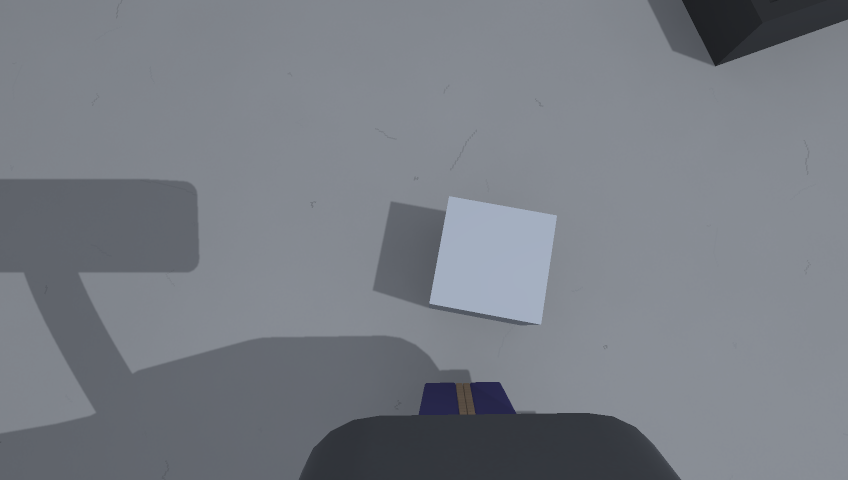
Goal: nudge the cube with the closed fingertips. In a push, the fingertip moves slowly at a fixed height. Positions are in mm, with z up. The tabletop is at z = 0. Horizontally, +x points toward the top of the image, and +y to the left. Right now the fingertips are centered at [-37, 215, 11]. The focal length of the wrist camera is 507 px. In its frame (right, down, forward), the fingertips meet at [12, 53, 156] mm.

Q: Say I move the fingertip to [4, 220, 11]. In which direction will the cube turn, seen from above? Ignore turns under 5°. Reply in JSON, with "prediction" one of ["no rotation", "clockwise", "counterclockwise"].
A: {"prediction": "clockwise"}

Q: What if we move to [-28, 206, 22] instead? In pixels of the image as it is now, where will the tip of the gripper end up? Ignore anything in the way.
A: [494, 388]

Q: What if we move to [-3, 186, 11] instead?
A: [552, 303]
